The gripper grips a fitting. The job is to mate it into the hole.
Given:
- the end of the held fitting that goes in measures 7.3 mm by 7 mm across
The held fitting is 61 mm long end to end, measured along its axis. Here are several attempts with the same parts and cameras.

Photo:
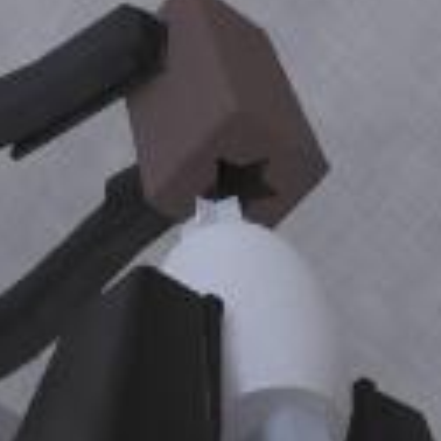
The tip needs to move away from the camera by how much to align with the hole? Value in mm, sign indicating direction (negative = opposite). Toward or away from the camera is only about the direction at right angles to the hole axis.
-2.9
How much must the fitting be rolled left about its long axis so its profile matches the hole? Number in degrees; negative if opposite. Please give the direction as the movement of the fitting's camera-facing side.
0
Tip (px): [213, 217]
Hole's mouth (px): [239, 187]

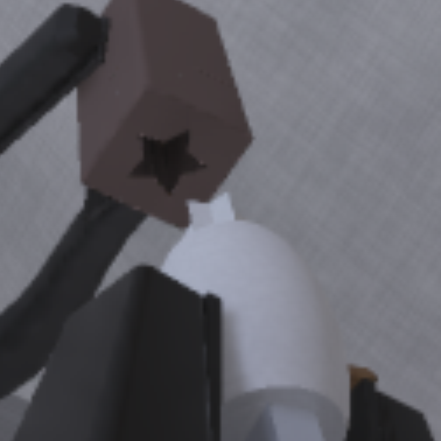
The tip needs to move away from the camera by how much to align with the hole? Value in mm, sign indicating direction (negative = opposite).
-3.2
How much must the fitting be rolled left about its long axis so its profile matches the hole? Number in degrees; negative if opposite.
-8
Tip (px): [213, 217]
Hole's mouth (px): [167, 161]

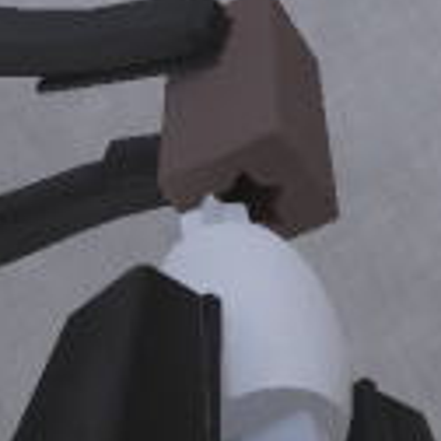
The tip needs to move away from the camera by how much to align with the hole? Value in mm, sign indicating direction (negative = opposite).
-1.5
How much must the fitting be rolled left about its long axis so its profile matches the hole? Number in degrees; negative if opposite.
4
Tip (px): [213, 217]
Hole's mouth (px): [249, 202]
